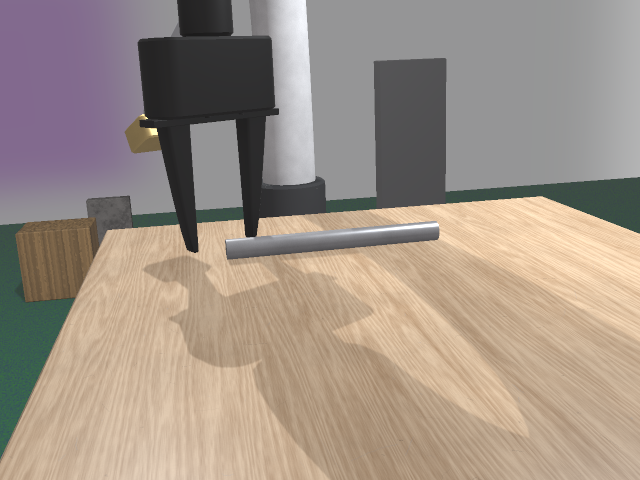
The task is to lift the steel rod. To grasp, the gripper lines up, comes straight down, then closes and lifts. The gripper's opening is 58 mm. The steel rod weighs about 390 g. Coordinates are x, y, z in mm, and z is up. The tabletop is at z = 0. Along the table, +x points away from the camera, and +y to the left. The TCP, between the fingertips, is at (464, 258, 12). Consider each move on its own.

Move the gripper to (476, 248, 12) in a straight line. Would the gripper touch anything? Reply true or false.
false

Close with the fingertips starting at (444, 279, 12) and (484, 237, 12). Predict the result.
It slips out as the fingers close.

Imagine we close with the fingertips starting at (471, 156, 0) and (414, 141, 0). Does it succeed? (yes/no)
no

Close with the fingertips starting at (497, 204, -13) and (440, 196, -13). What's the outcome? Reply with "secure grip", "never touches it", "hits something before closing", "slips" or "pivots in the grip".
hits something before closing
